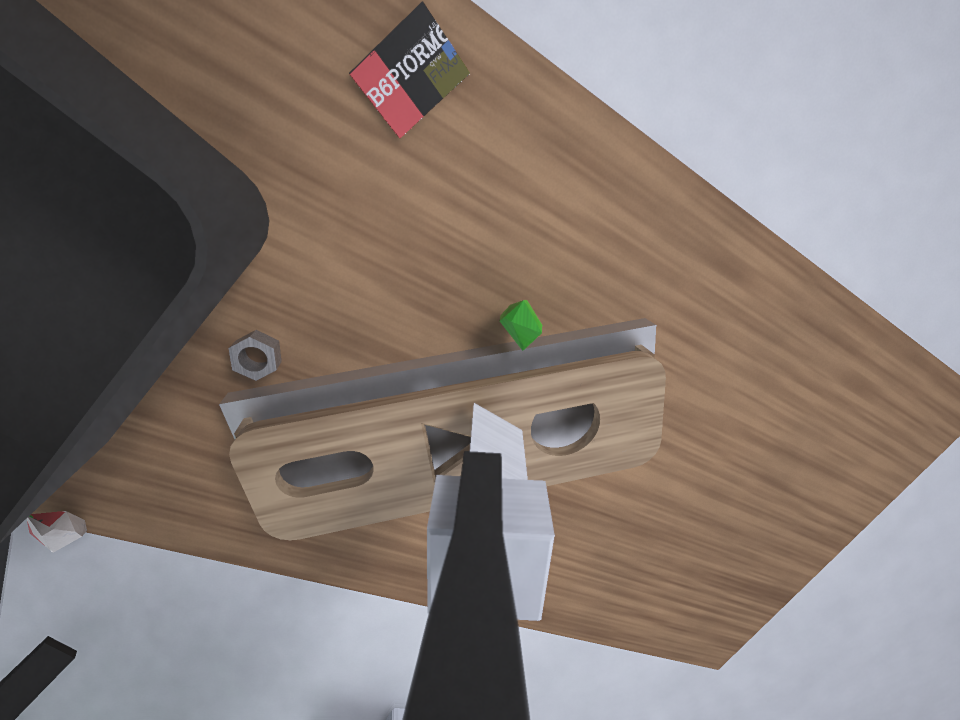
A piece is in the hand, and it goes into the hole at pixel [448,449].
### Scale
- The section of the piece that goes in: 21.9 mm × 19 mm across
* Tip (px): [489, 427]
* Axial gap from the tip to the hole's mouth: 8 mm
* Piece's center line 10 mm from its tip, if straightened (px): [494, 442]
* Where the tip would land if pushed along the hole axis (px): [485, 417]

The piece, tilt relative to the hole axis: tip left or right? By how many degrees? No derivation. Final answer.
Right, 11 degrees

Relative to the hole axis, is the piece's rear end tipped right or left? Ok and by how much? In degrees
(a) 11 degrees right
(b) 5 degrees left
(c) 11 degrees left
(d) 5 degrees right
c

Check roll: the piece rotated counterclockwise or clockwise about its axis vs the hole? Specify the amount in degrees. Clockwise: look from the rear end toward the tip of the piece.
Clockwise, 10 degrees

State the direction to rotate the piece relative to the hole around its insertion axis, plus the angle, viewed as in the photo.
counterclockwise, 10°

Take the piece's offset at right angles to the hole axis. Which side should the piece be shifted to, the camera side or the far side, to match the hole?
The far side, 11 mm.
